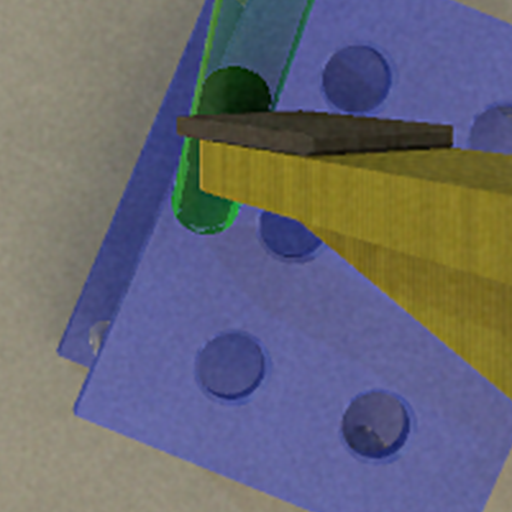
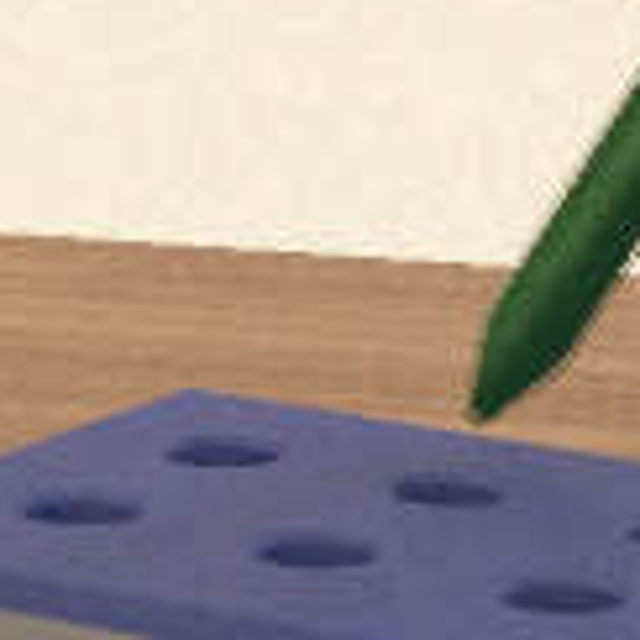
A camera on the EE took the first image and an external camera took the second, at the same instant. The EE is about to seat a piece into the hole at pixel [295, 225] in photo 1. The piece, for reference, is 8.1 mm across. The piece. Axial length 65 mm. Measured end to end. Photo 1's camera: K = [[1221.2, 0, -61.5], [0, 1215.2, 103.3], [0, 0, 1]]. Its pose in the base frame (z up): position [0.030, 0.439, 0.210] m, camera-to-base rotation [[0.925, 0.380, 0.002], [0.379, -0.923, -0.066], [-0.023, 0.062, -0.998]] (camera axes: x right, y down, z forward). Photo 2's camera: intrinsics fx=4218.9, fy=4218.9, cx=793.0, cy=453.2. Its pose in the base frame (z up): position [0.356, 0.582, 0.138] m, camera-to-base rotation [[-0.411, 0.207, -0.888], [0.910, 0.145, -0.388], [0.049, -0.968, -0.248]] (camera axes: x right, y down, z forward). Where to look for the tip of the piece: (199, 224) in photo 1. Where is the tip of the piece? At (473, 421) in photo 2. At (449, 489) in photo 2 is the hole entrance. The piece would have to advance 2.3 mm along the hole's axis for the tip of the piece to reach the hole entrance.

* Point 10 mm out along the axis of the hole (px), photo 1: (317, 238)
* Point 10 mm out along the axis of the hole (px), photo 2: (453, 363)
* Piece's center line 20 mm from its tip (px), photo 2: (606, 212)
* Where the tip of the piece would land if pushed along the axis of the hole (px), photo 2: (472, 449)
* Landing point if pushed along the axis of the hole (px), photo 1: (195, 221)

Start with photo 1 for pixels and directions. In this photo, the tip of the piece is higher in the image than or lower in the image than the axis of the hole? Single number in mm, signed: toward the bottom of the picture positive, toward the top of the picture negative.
0

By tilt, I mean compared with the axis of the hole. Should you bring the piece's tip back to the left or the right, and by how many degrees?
The left, 4.0°

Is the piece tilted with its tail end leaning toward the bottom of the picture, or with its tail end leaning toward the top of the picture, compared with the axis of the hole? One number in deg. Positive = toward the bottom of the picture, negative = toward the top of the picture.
-29.6

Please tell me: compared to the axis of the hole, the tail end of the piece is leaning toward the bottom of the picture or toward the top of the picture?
Up

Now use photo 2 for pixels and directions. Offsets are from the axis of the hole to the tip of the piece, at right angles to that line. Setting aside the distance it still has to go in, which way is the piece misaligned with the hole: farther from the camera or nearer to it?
Farther

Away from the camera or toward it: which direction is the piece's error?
Away from the camera.
